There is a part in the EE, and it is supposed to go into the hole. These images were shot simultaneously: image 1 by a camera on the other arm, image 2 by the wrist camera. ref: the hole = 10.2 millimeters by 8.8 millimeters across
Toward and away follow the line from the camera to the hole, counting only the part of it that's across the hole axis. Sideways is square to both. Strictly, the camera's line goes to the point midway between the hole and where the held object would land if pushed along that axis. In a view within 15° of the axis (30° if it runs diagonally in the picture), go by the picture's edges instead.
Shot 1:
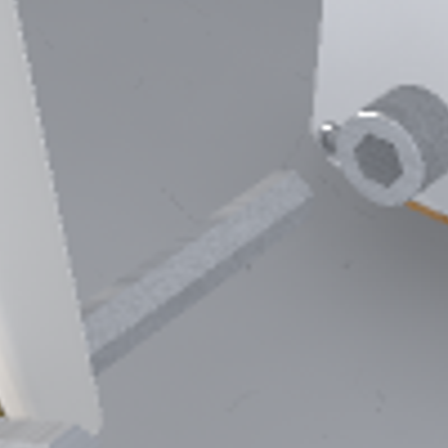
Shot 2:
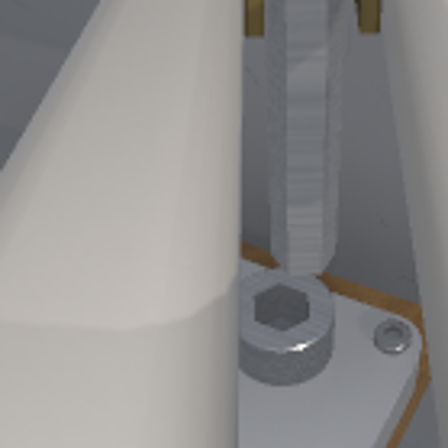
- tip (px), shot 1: (293, 193)
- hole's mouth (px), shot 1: (378, 160)
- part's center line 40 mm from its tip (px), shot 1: (131, 309)
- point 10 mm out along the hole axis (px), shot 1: (344, 185)
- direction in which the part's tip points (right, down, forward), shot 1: [0.62, -0.45, 0.64]
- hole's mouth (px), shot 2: (281, 307)
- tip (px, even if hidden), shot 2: (303, 255)
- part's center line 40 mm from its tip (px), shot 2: (304, 68)
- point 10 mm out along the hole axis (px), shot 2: (281, 273)
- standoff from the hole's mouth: 18.4 mm
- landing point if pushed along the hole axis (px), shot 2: (302, 319)
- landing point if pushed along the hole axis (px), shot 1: (358, 147)

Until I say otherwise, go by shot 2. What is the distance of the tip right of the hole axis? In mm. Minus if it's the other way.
3.4

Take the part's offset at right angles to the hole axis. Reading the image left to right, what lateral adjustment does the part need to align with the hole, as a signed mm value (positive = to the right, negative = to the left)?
-3.4 mm

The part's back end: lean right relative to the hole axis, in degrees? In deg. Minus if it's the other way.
0.0

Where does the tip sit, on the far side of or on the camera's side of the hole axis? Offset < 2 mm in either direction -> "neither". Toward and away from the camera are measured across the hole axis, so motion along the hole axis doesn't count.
camera's side

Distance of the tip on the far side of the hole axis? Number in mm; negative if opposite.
-2.6

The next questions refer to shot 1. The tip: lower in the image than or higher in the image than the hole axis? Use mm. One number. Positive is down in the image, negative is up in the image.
-3.8

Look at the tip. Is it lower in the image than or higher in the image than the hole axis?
higher
